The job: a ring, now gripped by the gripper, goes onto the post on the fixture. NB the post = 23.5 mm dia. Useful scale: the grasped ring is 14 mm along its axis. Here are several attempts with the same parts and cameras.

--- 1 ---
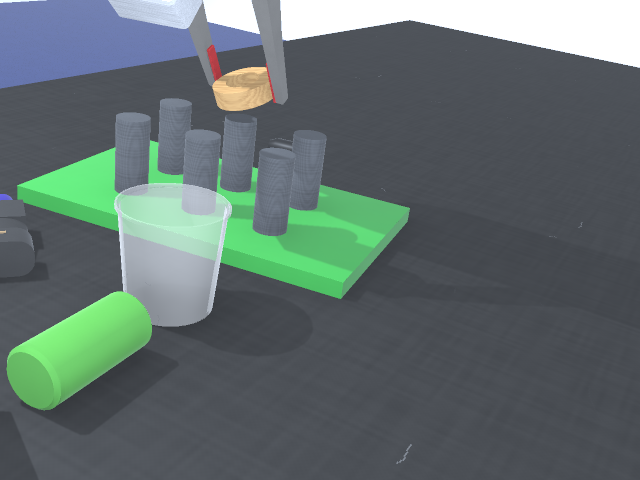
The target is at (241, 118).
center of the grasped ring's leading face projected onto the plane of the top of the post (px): (245, 118)

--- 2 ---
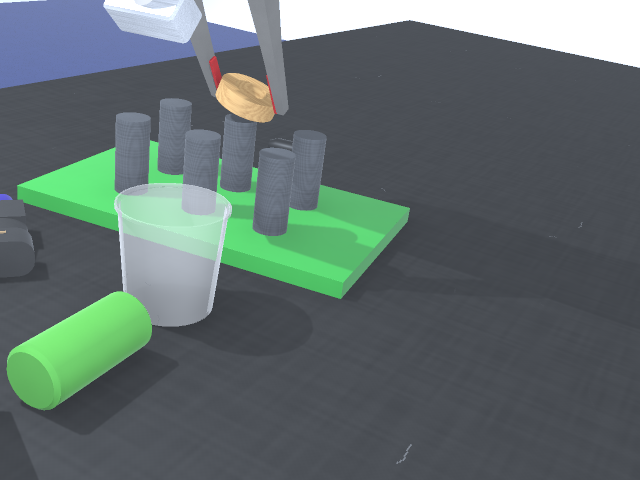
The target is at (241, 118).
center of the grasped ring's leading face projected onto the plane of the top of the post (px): (243, 116)

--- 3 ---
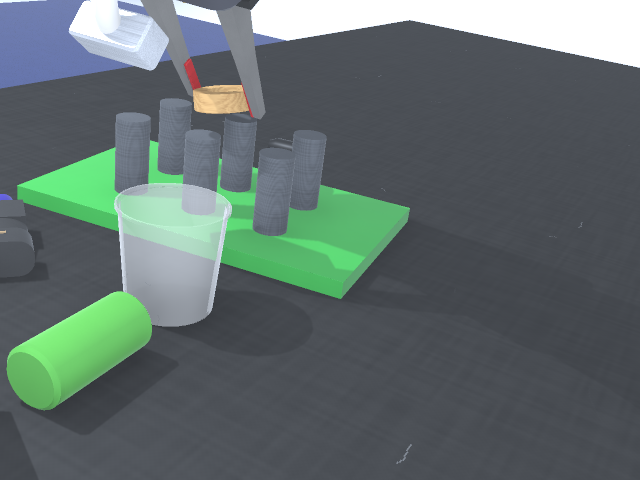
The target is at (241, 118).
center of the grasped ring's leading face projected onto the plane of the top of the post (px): (225, 116)

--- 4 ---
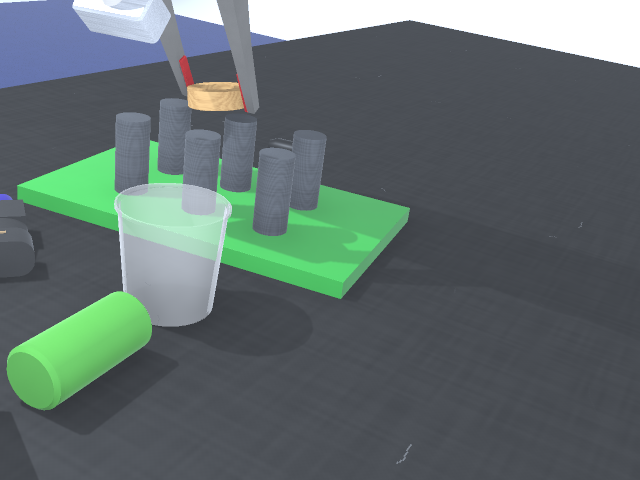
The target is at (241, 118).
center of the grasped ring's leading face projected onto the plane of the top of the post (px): (218, 111)
